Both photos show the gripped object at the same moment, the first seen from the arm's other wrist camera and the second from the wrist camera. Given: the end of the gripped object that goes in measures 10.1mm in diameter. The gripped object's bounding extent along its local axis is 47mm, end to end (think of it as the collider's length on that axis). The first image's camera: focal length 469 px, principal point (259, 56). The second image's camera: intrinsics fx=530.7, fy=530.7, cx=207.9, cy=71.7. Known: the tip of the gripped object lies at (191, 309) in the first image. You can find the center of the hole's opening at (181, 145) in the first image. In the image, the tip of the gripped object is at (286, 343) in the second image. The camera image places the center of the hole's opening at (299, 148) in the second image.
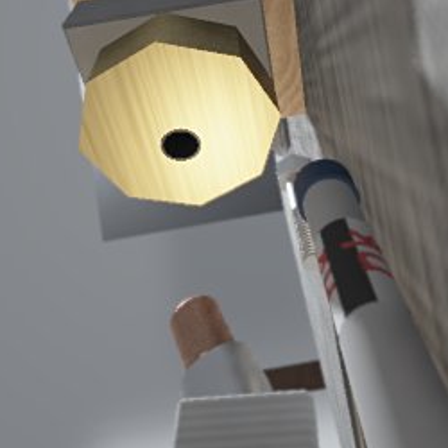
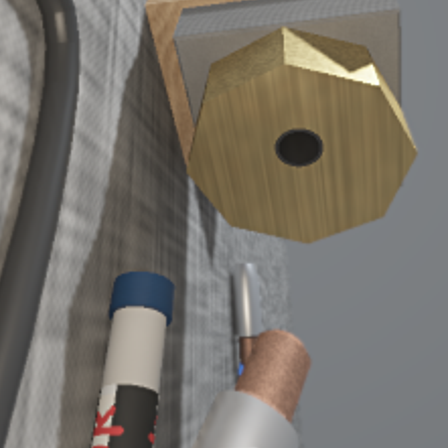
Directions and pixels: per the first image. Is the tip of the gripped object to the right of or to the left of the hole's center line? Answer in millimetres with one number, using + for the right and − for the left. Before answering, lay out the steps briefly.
Leading end at (191, 309), hole at (181, 145)
Gap along the axis ≈ 54.7 mm
Pushed straight in, it lands at (197, 141)
Its miss has a component of 15.8 px to the right
Scale that way ≈ 3.28 px/mm
Offset = 15.8 / 3.28 = 4.8 mm
Answer: 4.8
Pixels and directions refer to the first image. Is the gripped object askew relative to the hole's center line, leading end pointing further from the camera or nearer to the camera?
further
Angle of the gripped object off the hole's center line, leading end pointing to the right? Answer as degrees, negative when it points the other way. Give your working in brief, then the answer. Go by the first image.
Leading end at (191, 309)
10 mm back along its center line: (209, 352)
If it were straight, that would be at (189, 359)
The difference has a component of 19.4 px to the right
At about 5.36 px/mm, that's 19.4 / 5.36 = 3.6 mm
Its rear end leans asin(3.6 / 10) = 21° that way, so its leading end points to the left
Answer: -21
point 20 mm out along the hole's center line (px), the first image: (177, 192)
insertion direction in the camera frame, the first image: [-0.10, -0.47, 0.88]
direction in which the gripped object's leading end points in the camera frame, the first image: [-0.46, -0.38, 0.80]
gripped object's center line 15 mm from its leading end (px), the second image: (253, 427)
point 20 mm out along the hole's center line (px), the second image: (303, 201)
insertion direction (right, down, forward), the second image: [0.09, -0.50, 0.86]
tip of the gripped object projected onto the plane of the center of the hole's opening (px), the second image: (279, 151)
